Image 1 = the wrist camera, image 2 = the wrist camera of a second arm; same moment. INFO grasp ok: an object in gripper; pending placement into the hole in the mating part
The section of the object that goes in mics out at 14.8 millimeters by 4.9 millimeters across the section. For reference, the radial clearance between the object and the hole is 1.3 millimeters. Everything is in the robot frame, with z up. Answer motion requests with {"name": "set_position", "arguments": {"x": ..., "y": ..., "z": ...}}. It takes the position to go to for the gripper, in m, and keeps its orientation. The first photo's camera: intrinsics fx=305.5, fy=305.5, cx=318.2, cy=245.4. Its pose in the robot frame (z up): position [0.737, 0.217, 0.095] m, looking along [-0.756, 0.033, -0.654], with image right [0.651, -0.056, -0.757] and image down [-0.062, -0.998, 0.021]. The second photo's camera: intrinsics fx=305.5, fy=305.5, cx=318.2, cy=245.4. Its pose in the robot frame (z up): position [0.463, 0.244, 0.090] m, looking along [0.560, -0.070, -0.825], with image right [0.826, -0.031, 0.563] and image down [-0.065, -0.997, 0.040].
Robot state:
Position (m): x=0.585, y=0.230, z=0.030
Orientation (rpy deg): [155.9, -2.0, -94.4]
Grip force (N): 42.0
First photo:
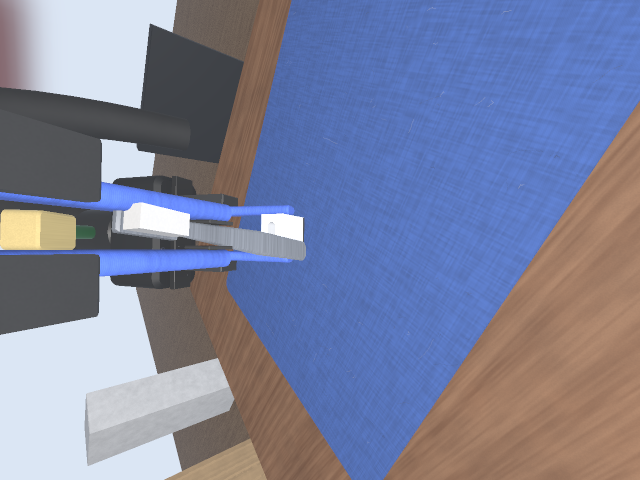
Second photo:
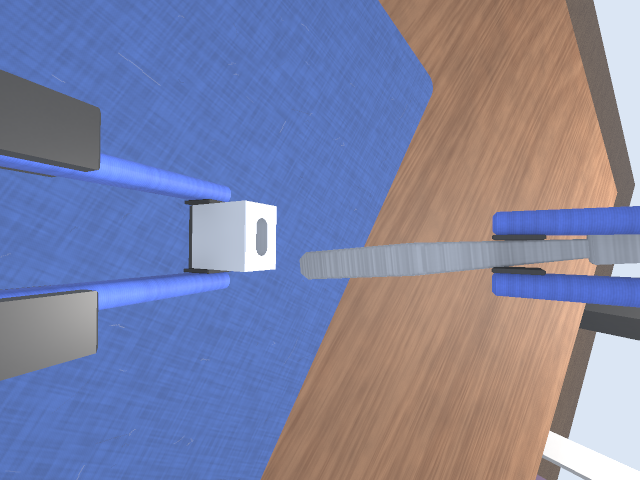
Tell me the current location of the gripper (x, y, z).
x=0.585, y=0.230, z=0.030
